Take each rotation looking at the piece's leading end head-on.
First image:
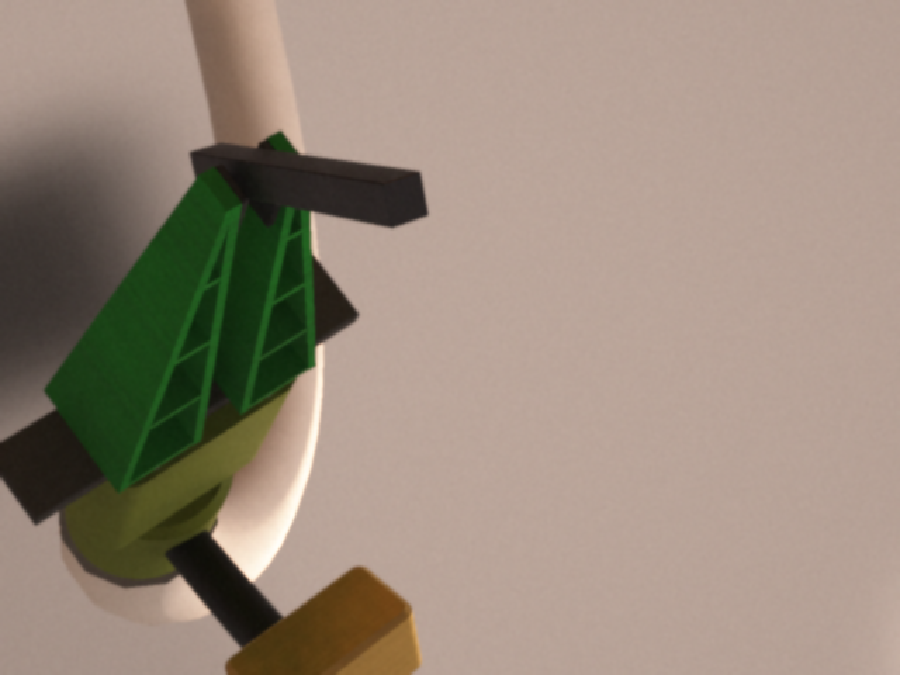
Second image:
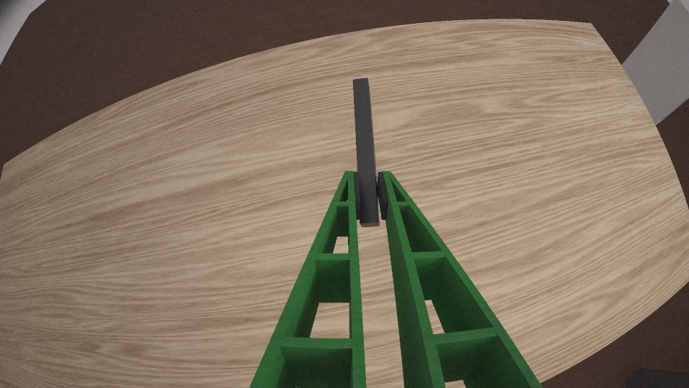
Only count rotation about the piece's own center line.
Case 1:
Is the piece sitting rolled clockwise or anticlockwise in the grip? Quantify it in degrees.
clockwise, 11 deg
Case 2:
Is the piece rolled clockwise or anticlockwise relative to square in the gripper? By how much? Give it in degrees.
clockwise, 11 deg
